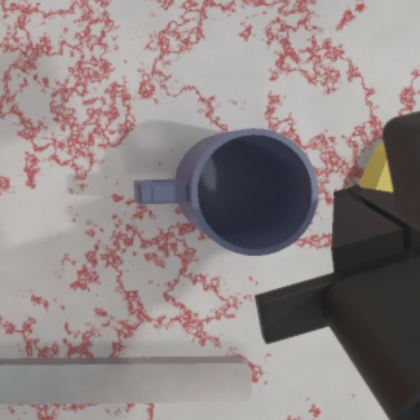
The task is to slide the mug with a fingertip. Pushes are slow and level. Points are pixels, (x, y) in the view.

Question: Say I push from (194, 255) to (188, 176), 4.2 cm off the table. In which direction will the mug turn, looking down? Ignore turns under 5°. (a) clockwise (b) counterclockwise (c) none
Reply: a

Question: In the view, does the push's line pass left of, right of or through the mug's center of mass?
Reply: Left of it

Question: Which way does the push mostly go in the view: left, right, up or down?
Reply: up
